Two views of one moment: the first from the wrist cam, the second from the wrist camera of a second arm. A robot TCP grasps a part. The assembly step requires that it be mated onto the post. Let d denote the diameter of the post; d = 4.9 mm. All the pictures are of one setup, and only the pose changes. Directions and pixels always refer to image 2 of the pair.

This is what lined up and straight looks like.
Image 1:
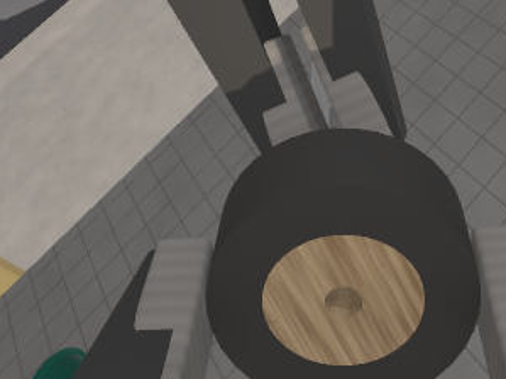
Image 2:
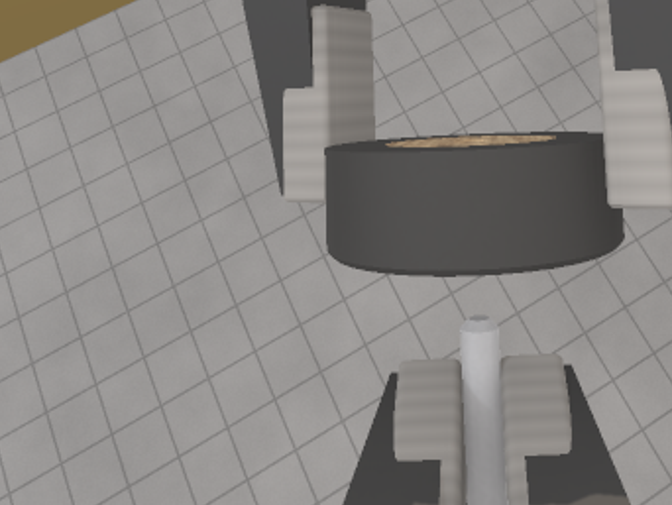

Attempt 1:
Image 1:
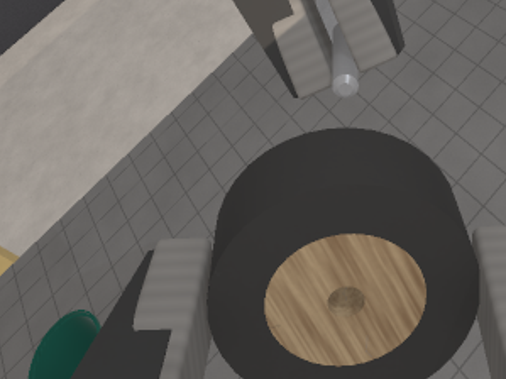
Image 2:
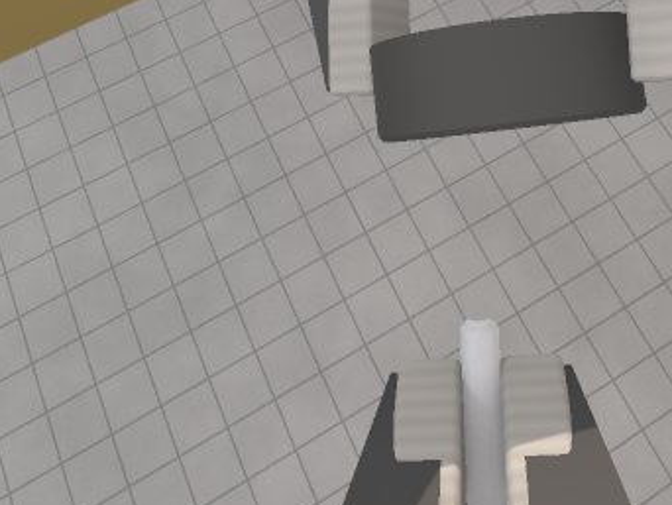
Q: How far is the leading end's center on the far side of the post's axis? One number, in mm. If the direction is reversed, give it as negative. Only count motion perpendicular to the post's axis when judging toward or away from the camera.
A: 8.8
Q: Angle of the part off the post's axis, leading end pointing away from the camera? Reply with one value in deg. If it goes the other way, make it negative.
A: -2
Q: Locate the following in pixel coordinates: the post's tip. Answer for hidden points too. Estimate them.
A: [478, 318]
